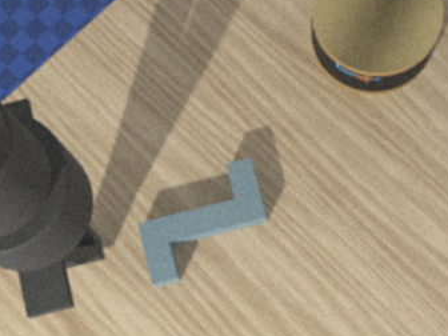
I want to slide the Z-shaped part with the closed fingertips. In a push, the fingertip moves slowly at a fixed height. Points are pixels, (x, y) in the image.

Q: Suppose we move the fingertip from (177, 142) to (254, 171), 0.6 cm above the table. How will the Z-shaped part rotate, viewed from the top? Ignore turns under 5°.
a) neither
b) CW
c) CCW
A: b
